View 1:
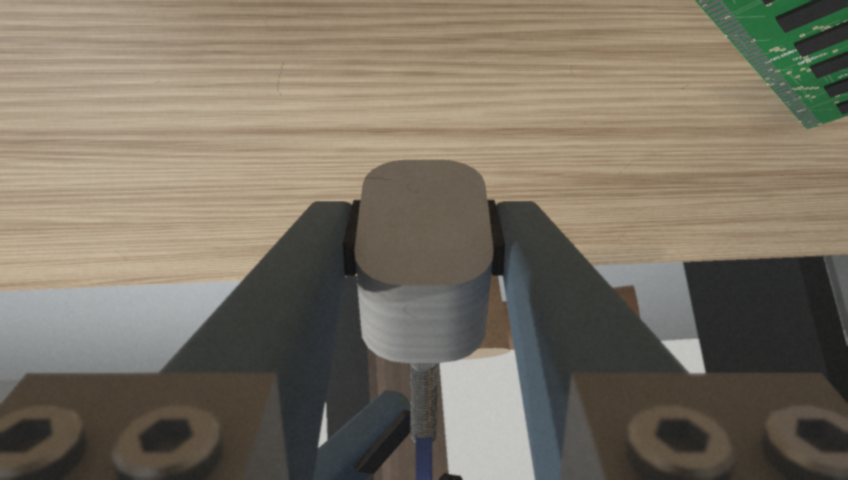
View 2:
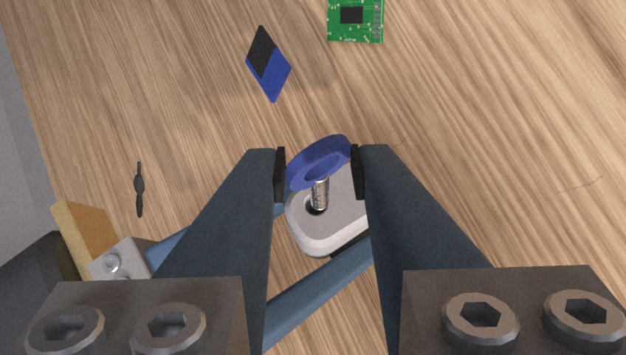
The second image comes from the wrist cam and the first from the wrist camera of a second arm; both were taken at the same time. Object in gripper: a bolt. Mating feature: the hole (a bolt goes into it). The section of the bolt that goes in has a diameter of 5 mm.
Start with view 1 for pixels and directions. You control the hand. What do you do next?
Shift the bolt 2.1 mm right. Then slide it straight in.
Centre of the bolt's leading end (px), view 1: [424, 358]
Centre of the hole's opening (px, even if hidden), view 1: [437, 325]
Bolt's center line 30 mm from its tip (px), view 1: [424, 459]
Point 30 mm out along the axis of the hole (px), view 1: [435, 435]
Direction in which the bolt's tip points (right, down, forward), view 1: [0.00, -0.76, -0.65]
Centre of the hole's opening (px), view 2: [315, 204]
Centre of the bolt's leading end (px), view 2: [319, 201]
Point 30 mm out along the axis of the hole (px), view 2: [313, 164]
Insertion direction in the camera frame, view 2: [0.02, 0.35, 0.94]
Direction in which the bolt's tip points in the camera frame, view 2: [0.02, 0.35, 0.94]
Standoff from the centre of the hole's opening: 8.1 mm
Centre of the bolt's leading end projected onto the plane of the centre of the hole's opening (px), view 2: [319, 210]
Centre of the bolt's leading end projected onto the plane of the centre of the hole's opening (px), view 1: [424, 325]
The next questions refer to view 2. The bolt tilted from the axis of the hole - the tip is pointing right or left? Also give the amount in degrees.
0°
